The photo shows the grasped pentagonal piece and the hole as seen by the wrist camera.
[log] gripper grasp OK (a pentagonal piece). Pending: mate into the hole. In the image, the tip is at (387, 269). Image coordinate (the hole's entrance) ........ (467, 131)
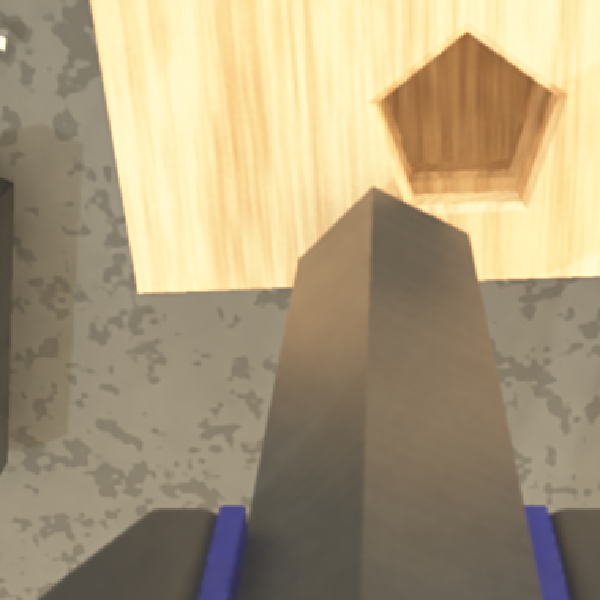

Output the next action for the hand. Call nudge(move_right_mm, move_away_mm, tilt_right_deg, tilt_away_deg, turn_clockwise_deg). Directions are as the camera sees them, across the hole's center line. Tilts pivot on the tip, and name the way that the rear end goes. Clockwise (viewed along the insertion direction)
nudge(12.7, -16.5, 0, 0, 7)
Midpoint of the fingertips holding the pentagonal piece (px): (383, 548)
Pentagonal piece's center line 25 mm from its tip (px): (388, 349)
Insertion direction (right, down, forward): [0.00, -0.49, 0.87]
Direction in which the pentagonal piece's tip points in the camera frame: [0.00, -0.49, 0.87]
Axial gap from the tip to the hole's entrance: 3.4 mm
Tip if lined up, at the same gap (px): (469, 138)
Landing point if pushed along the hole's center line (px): (387, 260)
